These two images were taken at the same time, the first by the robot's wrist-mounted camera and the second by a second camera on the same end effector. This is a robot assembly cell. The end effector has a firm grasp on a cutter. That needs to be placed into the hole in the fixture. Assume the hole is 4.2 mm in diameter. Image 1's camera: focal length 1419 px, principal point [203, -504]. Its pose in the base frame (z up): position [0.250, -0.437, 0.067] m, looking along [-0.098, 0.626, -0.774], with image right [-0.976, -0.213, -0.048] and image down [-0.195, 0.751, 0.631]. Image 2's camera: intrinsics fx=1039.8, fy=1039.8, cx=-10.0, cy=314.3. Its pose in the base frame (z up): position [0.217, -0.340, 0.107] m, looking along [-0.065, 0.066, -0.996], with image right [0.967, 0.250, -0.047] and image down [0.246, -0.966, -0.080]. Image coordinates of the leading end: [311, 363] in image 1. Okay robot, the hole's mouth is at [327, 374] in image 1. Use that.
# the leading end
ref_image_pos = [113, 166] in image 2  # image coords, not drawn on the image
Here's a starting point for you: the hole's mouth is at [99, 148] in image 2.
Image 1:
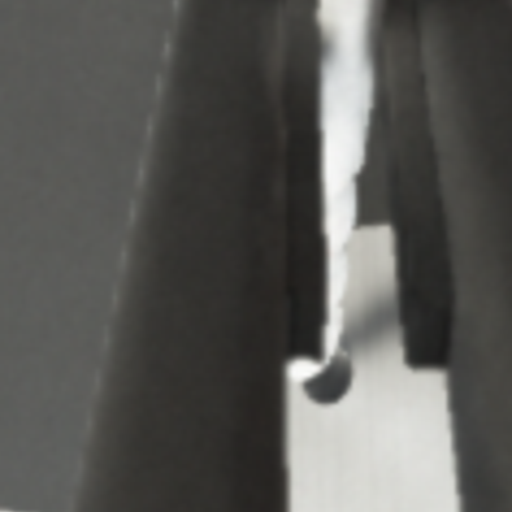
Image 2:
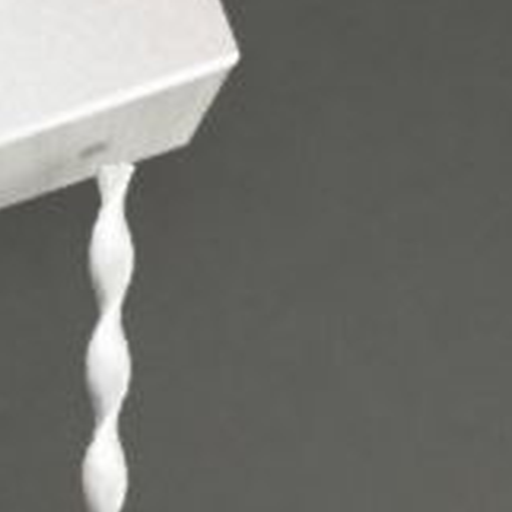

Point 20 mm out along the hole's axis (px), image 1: [237, 265]
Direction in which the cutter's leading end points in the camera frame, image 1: [0.00, 0.80, 0.60]
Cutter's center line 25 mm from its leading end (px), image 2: [103, 477]
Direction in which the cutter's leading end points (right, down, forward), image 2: [0.04, -1.00, 0.04]
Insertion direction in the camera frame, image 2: [-0.32, -0.94, 0.09]
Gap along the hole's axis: 2 mm
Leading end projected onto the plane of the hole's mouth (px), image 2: [106, 146]
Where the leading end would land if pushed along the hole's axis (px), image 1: [318, 372]
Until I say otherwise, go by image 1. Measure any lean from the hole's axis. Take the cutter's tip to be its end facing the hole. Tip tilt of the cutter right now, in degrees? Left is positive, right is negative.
+21.1°
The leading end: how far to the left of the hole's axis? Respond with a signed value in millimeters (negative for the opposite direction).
+1
